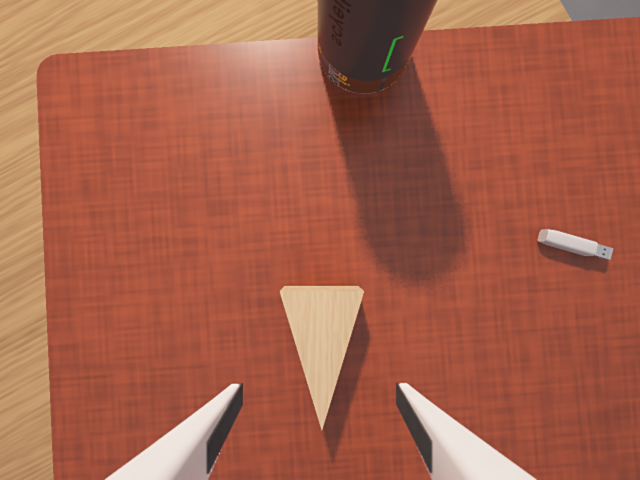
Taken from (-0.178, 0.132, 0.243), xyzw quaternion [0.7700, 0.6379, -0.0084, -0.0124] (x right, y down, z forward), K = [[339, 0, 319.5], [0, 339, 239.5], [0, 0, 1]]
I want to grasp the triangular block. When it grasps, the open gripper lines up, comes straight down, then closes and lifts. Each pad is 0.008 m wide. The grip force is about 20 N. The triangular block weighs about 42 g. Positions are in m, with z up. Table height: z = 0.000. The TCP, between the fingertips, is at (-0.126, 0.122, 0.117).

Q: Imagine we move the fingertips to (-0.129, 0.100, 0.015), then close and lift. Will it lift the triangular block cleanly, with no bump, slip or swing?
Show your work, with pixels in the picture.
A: Open fingertips: (244, 331) and (328, 330)
Their height above the table: 0.015 m
Way in: a finger hits the triangular block at (329, 343).
Answer: No.
